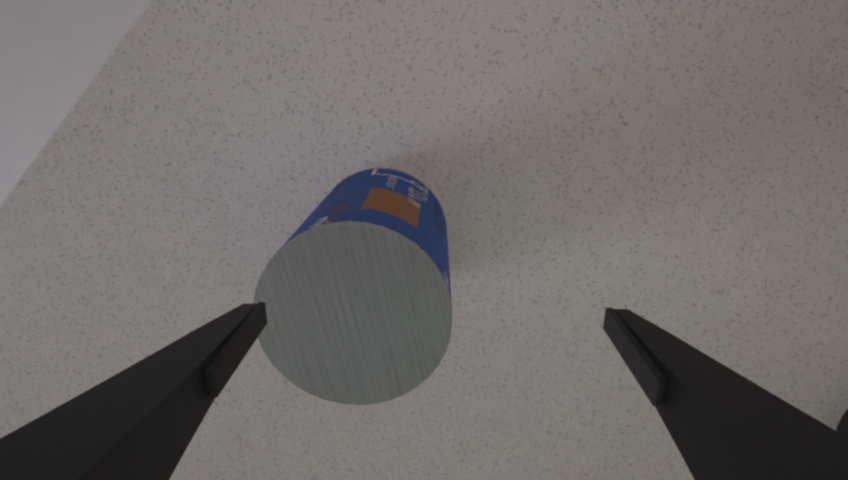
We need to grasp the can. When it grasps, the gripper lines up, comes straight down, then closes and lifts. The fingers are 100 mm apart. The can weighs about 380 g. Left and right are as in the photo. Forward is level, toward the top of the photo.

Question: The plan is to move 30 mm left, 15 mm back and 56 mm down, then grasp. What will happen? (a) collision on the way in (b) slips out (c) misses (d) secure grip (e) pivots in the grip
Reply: d

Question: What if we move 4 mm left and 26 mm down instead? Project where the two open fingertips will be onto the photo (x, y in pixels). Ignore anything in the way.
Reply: (280, 278) and (569, 282)

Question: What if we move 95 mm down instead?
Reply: (330, 222) and (540, 224)

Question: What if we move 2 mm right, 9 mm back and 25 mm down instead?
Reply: (299, 301) and (585, 305)

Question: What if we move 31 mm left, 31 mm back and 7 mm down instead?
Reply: (190, 386) and (492, 391)

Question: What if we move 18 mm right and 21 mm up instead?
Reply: (308, 349) and (700, 356)

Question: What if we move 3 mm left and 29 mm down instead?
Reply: (283, 275) and (568, 279)

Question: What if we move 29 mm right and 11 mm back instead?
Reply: (364, 345) and (696, 351)
